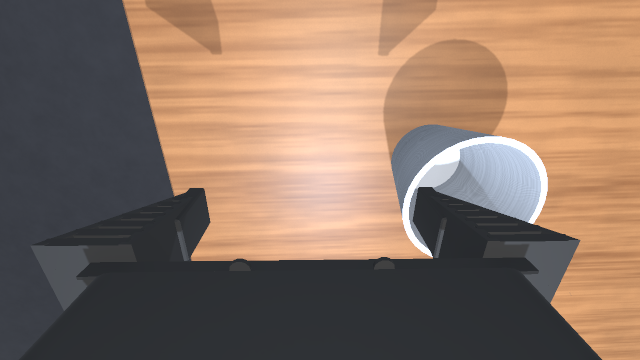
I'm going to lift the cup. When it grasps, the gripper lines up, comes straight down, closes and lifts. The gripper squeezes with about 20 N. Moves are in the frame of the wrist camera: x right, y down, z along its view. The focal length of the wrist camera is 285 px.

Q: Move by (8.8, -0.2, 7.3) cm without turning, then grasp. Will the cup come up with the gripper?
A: Yes
